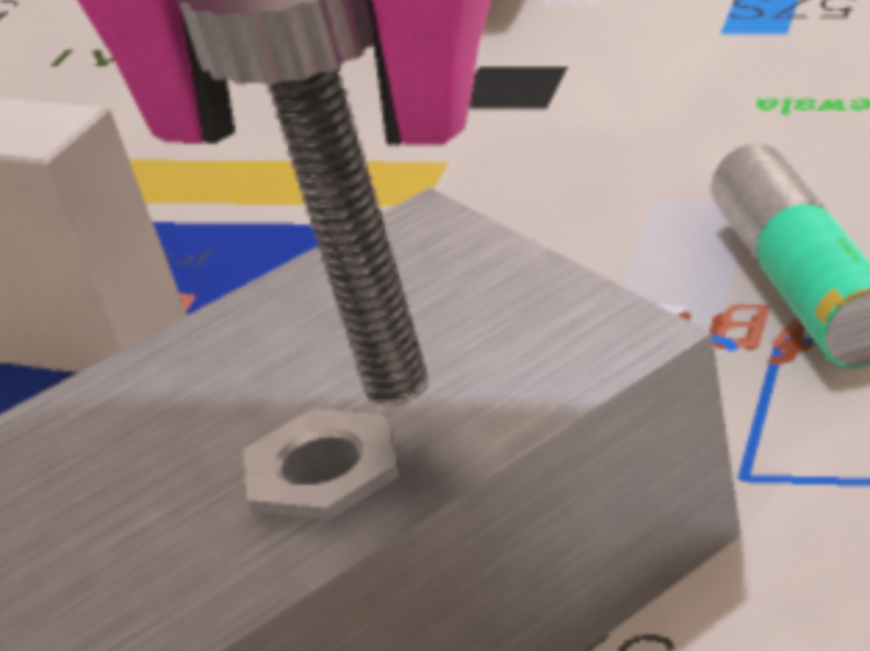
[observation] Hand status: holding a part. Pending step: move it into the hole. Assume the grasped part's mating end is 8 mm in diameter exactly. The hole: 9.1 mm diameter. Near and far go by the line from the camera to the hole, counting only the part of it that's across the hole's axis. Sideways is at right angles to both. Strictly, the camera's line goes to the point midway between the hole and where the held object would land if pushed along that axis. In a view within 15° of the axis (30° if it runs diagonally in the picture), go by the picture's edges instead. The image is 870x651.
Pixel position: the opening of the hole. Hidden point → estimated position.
(318, 456)
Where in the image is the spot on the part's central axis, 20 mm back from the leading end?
(354, 245)
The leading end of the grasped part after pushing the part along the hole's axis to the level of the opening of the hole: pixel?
(404, 411)
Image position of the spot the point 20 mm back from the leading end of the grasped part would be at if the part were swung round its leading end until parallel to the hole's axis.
(356, 246)
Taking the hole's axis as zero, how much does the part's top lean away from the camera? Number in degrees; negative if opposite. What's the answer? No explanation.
1
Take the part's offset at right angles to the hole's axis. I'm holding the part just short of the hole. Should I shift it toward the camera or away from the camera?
I should shift it toward the camera.
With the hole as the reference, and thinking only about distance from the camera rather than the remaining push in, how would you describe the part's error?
Further from the camera than the target
